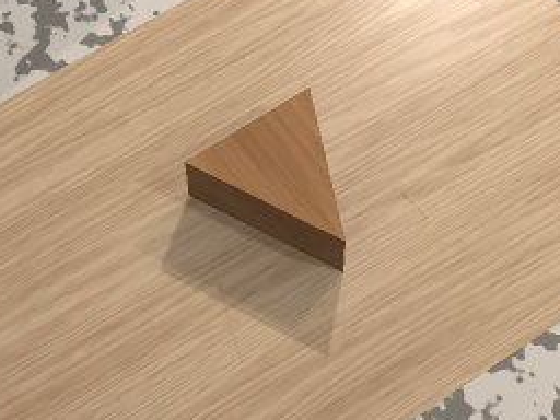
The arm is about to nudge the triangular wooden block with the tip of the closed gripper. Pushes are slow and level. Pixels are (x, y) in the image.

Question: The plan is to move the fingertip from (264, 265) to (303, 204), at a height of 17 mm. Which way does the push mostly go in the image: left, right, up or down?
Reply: up

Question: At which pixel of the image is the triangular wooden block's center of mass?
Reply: (279, 179)

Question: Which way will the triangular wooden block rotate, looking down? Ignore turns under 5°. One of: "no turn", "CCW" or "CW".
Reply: CCW
